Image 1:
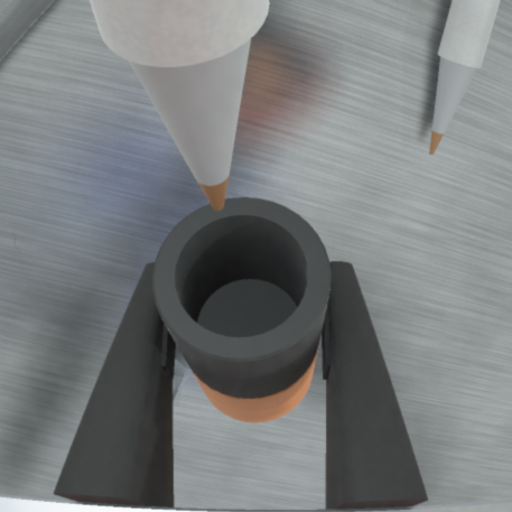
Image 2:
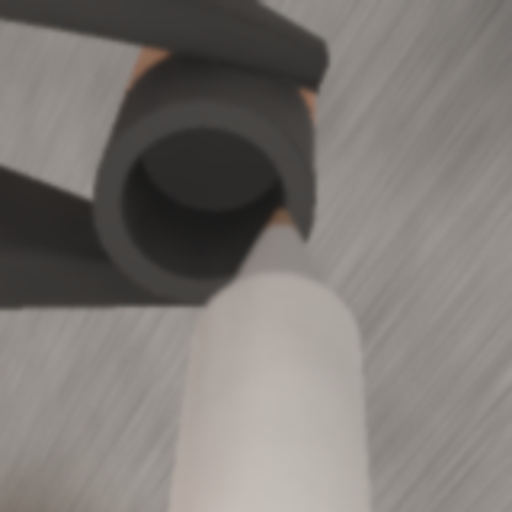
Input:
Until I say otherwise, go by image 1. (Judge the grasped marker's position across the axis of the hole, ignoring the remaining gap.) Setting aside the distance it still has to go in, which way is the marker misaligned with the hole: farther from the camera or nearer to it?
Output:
Farther
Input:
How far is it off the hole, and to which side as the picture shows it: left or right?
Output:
1.6 mm to the left
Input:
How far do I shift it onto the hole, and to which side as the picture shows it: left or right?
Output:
1.6 mm to the right
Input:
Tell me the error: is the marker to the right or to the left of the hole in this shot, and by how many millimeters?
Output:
To the left, 1.6 millimeters
